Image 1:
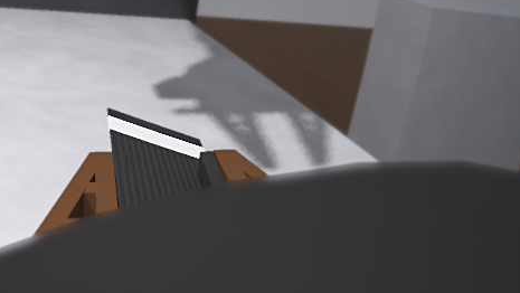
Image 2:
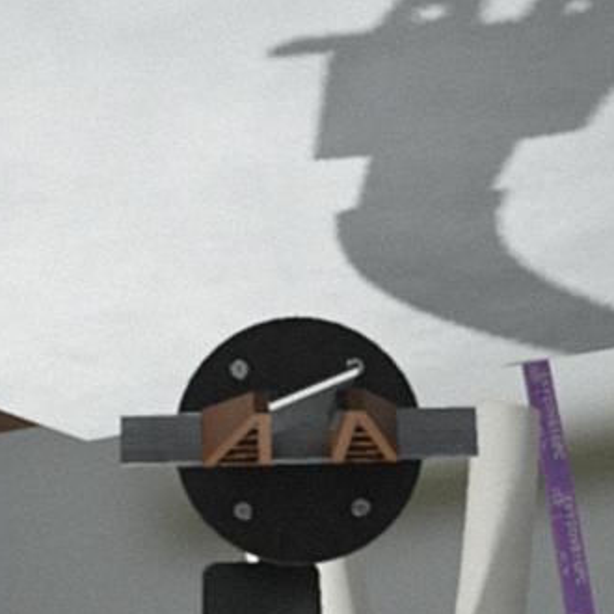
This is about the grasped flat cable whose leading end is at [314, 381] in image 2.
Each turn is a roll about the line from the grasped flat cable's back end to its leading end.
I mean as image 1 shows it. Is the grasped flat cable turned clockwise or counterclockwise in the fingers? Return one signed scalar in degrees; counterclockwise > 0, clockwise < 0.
-21
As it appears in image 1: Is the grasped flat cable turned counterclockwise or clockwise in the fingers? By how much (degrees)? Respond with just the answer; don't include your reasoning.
21 degrees clockwise
